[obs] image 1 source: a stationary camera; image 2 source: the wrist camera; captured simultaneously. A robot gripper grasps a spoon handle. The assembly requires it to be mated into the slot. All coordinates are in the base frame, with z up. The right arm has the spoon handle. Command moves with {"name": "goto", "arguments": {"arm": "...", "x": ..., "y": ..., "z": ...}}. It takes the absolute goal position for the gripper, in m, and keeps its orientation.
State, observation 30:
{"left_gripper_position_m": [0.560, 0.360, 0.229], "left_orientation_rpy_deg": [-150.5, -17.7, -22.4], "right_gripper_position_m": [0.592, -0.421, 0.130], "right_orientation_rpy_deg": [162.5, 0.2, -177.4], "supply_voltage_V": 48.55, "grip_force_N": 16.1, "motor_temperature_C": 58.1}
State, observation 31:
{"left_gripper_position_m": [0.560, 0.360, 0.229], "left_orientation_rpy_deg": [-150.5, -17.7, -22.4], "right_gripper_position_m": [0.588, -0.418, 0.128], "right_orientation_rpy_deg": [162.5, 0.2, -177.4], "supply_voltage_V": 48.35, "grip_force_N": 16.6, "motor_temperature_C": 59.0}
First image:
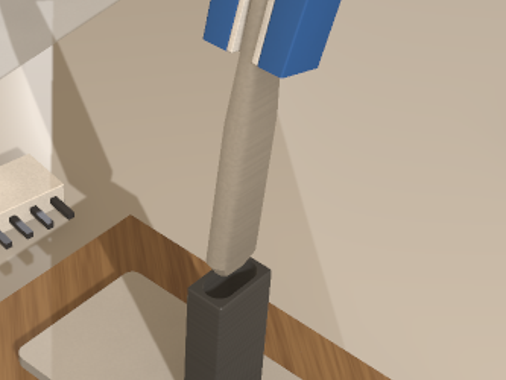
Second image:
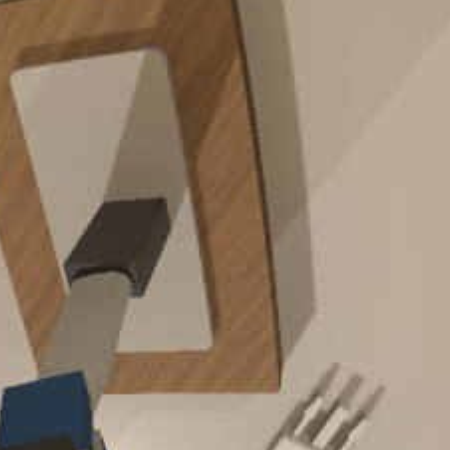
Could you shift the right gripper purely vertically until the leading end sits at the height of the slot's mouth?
{"name": "goto", "arguments": {"arm": "right", "x": 0.588, "y": -0.418, "z": 0.125}}
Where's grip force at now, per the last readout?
16.6 N
